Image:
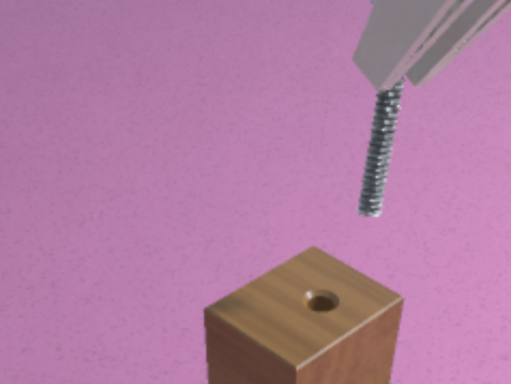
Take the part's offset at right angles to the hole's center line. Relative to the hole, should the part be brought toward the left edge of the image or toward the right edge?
It should be brought toward the left edge.
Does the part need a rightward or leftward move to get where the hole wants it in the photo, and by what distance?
Leftward, 8.0 mm
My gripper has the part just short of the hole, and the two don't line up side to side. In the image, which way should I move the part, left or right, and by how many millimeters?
Left, 8.0 mm
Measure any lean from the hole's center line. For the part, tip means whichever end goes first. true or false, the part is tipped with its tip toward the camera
true
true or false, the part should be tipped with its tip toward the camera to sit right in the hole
false
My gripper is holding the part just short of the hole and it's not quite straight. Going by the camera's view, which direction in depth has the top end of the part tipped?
Away from the camera
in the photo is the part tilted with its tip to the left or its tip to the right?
left
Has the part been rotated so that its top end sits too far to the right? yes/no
yes
